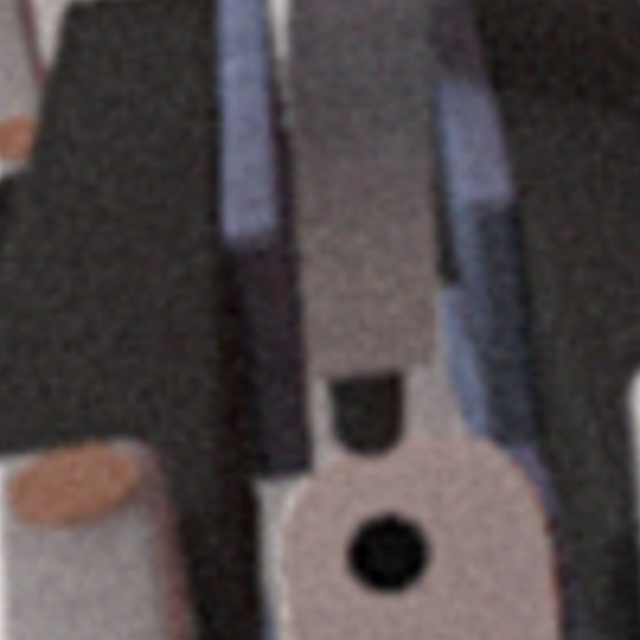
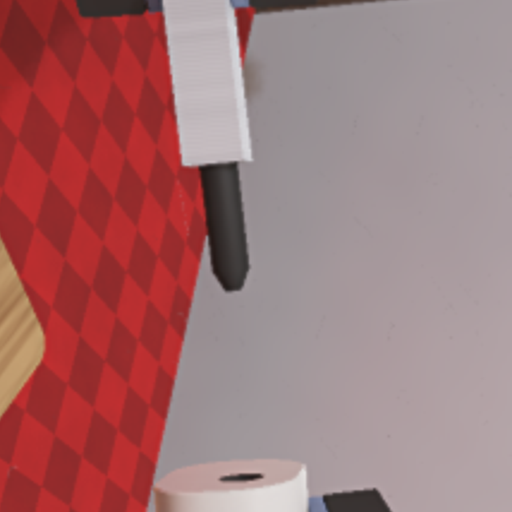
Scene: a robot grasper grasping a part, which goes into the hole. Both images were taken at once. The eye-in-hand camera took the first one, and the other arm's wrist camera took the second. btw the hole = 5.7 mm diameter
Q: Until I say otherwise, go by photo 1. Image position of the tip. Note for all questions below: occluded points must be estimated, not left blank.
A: (369, 442)
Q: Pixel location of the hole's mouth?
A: (388, 554)
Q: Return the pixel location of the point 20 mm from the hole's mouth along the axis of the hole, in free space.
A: (380, 454)
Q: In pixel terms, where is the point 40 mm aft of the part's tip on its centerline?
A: (356, 108)
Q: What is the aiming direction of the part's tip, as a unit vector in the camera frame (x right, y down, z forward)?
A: [-0.06, 0.59, 0.80]
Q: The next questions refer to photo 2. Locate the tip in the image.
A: (233, 290)
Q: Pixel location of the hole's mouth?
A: (241, 477)
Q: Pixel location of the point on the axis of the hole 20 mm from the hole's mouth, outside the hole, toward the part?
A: (229, 329)
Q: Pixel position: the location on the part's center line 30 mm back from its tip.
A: (204, 46)
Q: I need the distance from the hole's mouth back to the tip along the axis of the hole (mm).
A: 25.0 mm
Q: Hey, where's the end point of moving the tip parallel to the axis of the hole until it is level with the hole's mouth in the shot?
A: (247, 476)
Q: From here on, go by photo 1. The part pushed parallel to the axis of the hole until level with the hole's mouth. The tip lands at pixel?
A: (380, 568)
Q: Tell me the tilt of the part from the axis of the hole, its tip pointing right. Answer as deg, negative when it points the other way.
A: -1
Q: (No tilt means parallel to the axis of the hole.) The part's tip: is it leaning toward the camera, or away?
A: toward
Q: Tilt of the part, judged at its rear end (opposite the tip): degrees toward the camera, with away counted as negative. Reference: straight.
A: -5°
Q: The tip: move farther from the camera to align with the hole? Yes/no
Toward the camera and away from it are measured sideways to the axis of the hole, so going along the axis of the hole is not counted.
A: Yes
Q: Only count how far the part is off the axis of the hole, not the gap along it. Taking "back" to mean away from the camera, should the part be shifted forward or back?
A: back
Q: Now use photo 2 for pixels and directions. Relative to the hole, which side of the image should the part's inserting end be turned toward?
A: Left
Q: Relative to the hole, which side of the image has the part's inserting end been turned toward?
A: Right
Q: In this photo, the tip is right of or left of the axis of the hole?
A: Right
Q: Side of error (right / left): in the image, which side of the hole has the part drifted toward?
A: Right
